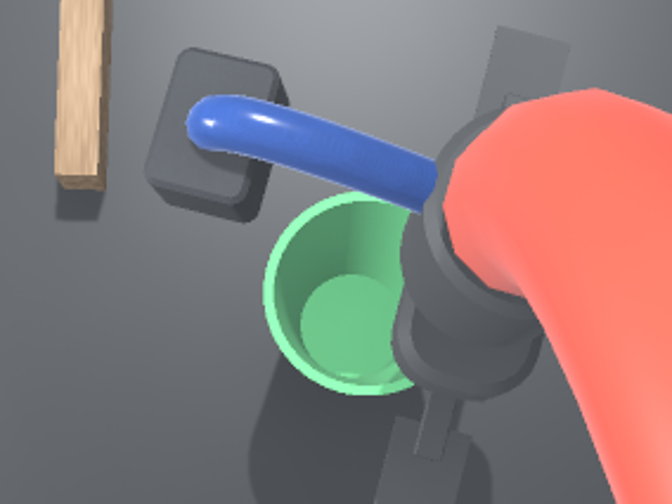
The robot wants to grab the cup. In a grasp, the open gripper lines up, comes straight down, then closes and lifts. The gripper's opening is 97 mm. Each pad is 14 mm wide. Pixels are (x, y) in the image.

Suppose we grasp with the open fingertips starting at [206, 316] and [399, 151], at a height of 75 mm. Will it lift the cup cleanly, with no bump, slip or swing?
No
